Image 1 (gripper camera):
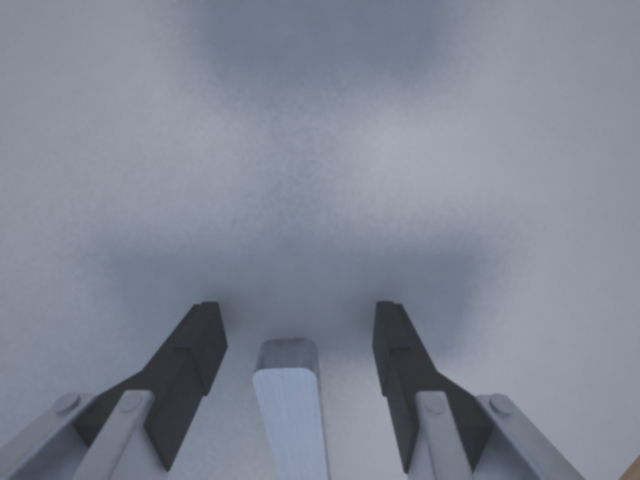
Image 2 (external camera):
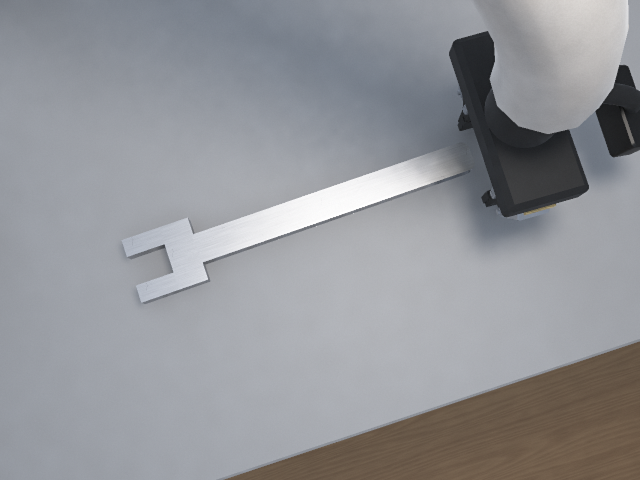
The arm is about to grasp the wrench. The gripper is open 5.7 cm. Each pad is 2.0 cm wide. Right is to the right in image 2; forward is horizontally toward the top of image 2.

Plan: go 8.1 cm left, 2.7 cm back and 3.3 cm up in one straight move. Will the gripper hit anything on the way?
No
